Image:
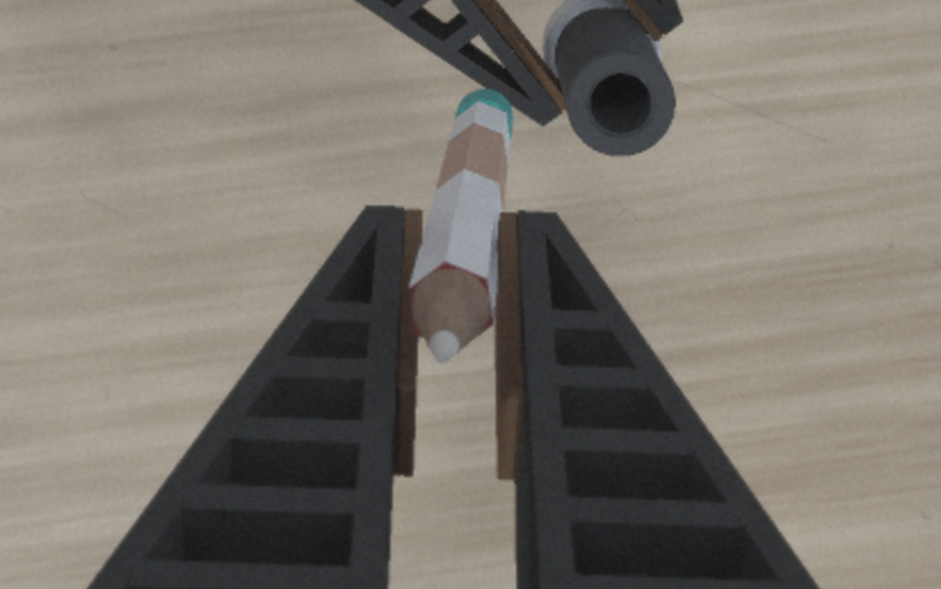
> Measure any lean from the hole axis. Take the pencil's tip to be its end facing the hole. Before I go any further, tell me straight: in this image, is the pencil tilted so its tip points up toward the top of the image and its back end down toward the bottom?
No

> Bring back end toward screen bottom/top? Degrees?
Toward screen bottom, 3.6°

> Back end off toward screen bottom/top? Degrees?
Toward screen top, 3.6°

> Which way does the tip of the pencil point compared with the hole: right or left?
Right

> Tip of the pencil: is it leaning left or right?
Right.

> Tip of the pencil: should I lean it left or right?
Left.

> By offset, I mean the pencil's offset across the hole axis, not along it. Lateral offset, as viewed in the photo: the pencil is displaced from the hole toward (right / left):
Left
